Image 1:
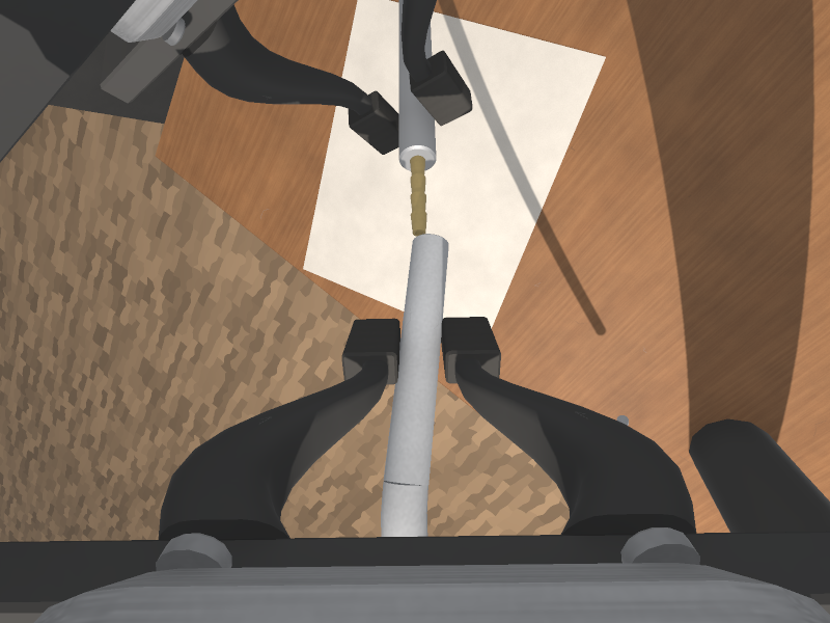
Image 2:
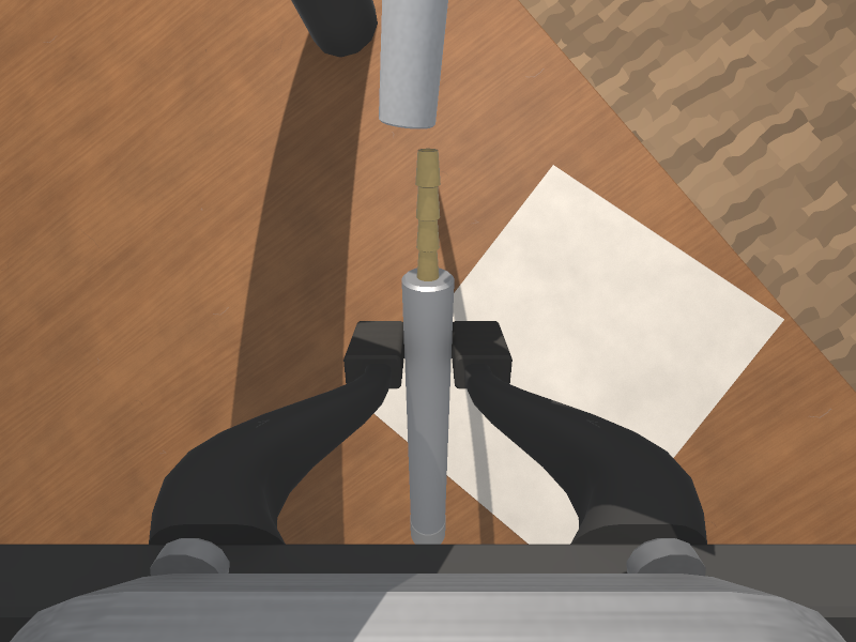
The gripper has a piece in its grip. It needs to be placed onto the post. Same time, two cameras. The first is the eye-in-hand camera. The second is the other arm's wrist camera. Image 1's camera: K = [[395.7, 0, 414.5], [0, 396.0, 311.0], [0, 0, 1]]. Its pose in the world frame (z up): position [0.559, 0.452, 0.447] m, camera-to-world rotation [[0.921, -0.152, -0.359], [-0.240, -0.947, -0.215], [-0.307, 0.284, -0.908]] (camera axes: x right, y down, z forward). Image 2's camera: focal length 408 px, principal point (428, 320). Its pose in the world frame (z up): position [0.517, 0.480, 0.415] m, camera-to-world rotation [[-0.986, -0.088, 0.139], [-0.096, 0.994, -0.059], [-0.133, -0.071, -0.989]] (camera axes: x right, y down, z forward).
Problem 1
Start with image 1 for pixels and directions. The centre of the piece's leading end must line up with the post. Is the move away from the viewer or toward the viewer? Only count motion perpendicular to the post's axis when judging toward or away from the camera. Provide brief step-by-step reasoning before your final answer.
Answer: Image 1: leading end at (430, 243), post at (419, 233)
Image 2: leading end at (407, 123), post at (427, 150)
Let g be the gap along the axis, d the offset away from image 1's camera, and s the offset to the right in image 1
s ≈ 2.7 mm
In image 1 it looks 2.4 mm out along the axis: 0.85 g + 0.53 d - 0.01 s = 2.4
In image 2 it looks -3.2 mm across the axis (right is positive): 0.5 d - 0.86 s = -3.2
Solving: g = 4.0 mm, d = -1.8 mm
Final answer: Away
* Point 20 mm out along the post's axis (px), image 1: (420, 308)
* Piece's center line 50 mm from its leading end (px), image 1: (407, 467)
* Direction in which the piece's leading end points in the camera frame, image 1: [0.10, -0.93, 0.35]
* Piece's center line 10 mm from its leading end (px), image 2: (412, 45)
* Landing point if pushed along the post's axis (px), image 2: (407, 150)
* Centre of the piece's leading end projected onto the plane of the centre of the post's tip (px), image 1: (430, 228)

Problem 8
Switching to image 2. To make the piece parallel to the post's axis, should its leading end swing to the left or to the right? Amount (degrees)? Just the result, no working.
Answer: Right, 6°

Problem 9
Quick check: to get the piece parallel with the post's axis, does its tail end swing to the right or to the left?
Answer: Left
